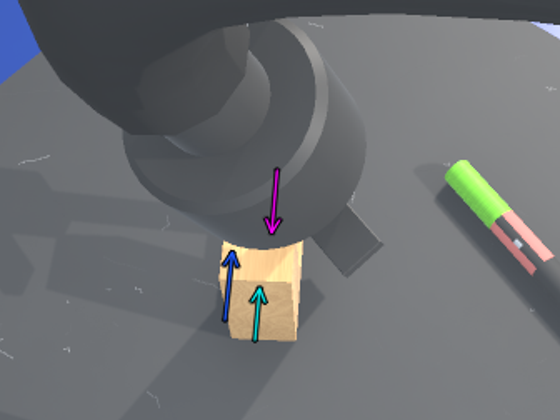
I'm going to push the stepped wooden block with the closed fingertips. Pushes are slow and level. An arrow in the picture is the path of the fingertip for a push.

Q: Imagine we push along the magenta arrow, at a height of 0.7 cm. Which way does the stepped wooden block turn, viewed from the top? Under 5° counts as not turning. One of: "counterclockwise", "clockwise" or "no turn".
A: no turn
